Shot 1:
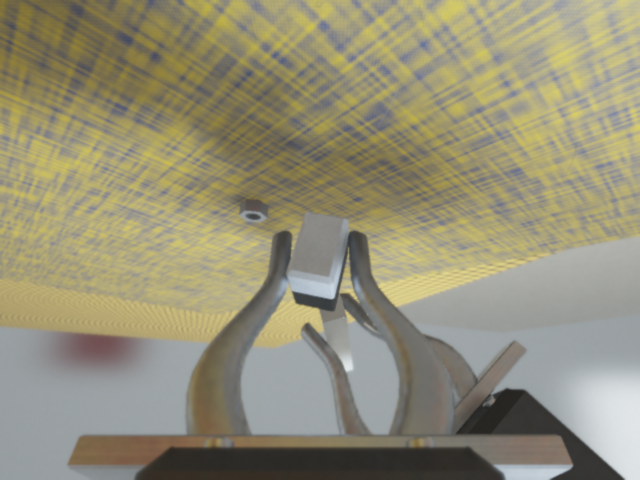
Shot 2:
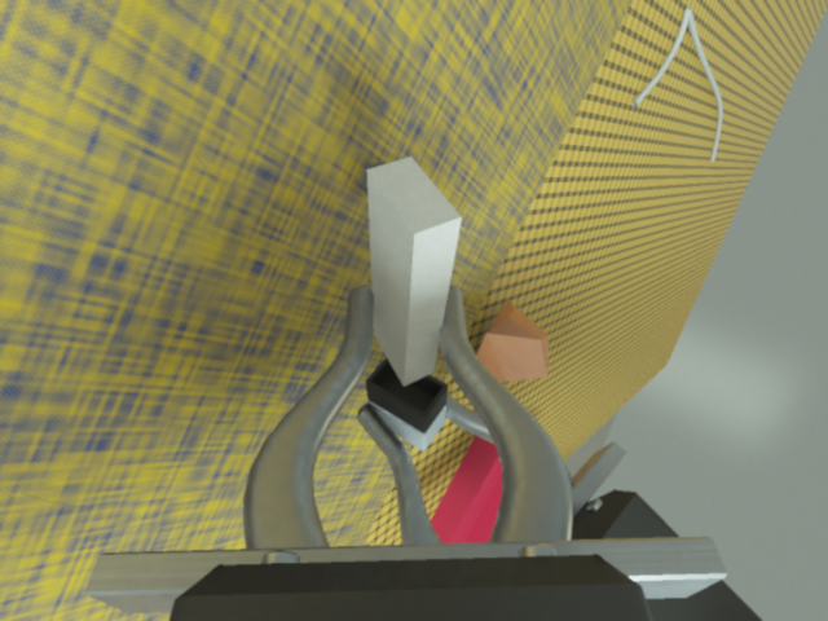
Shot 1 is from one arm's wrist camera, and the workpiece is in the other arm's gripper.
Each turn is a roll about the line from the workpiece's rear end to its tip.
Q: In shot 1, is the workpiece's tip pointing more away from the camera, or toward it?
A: Toward
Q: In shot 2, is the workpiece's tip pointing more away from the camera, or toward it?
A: Away
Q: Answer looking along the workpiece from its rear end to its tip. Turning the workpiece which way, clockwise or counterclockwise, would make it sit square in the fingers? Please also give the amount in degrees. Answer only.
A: 27.2° clockwise
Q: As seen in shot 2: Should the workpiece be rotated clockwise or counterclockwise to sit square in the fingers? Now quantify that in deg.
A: 27.2° clockwise
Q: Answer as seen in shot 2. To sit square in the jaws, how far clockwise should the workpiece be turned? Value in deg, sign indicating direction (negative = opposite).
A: 27.2
